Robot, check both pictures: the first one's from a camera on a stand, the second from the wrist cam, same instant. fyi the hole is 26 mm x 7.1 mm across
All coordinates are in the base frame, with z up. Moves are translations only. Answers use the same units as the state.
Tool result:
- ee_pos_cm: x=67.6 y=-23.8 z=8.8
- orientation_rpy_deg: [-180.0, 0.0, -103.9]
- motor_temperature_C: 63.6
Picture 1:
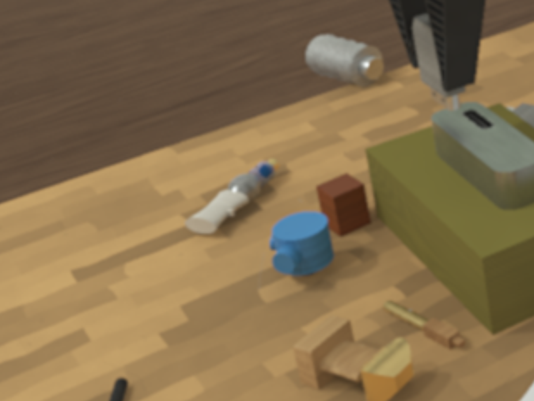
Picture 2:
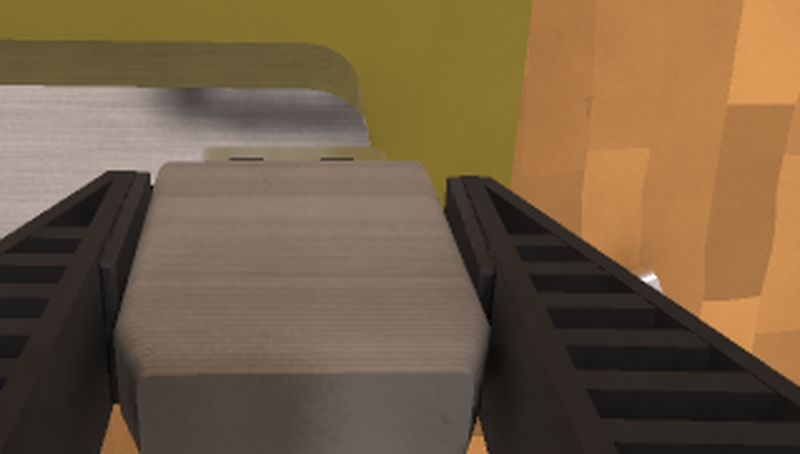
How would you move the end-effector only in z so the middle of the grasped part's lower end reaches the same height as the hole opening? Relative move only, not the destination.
x=0.0 y=0.0 z=-0.9
